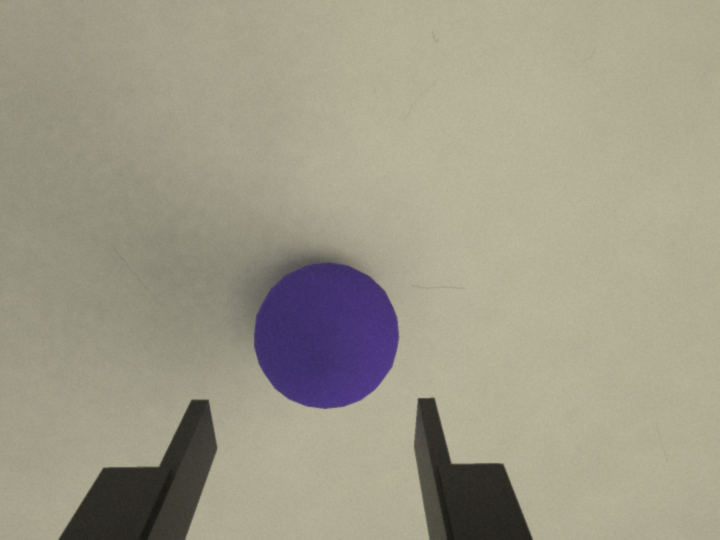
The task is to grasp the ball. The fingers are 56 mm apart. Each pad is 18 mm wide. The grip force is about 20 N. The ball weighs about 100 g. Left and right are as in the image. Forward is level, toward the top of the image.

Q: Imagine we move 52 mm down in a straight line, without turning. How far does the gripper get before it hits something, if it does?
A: All the way
